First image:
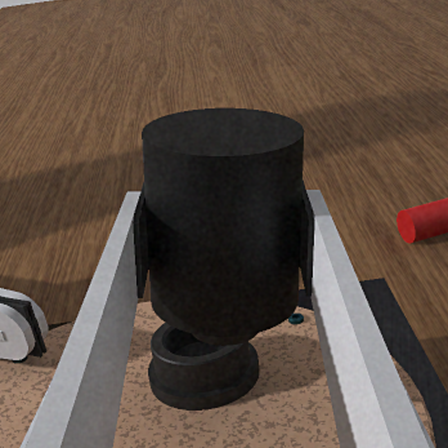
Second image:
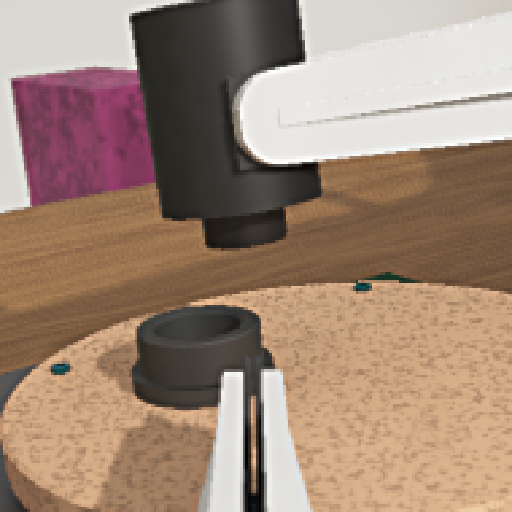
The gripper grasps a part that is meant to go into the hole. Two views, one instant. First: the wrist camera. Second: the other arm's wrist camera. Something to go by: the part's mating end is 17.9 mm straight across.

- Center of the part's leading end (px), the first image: [224, 325]
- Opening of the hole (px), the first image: [198, 335]
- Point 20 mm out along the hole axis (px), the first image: [187, 268]
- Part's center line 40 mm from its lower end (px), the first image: [223, 166]
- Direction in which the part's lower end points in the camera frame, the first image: [0.01, 0.92, 0.40]
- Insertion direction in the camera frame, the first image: [0.13, 0.91, 0.40]
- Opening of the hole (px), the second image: [197, 323]
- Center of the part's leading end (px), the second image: [246, 241]
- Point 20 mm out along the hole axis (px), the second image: [187, 227]
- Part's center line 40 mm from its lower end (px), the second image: [219, 46]
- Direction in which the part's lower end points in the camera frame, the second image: [0.14, 0.95, 0.29]
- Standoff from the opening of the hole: 12 mm
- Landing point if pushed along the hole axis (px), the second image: [251, 297]
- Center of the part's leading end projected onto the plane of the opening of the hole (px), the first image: [231, 369]

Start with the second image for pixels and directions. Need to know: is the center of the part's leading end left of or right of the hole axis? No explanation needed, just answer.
Right

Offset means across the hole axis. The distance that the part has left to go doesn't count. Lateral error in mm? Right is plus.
12 mm

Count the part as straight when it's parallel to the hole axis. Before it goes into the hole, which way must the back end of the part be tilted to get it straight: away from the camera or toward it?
The back end must be tilted 6° toward the camera.

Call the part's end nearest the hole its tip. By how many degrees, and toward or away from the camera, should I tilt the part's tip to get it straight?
6 degrees, away from the camera.

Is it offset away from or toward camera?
Away

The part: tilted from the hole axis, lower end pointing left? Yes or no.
No
